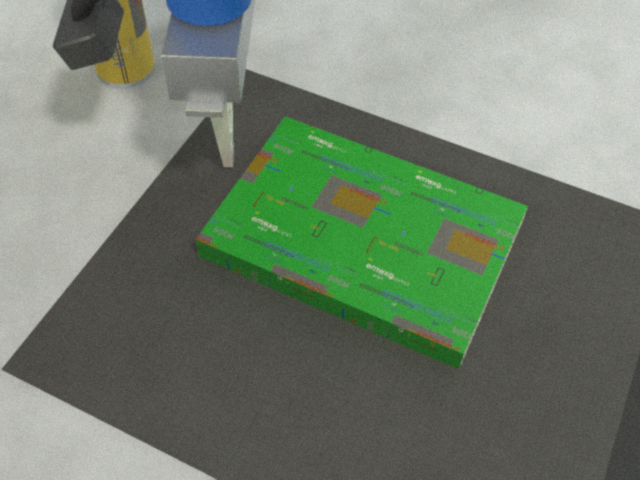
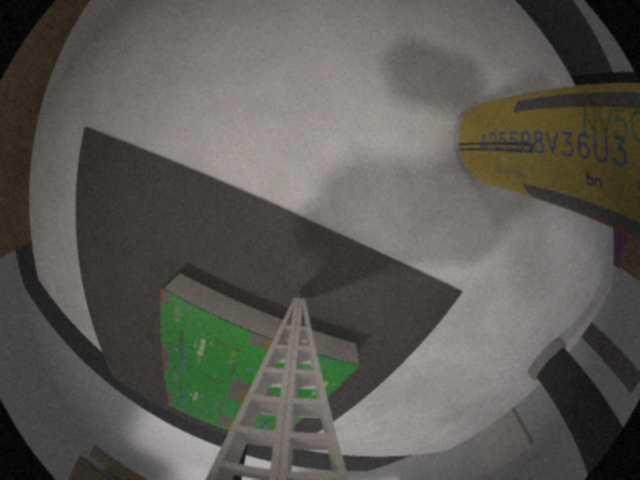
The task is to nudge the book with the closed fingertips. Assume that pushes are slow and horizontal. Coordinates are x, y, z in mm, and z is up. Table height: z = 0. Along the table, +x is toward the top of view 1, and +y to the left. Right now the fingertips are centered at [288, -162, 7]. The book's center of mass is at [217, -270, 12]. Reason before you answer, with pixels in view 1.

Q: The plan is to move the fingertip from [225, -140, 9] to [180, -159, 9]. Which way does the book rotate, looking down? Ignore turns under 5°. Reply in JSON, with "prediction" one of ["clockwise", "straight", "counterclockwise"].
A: Center of mass: [364, 231]
Path: [193, 224] to [213, 272]
Looking along the push, its line passes 117 mm right of the center of mass.
Pushing on the right turns it counterclockwise.
Answer: {"prediction": "counterclockwise"}
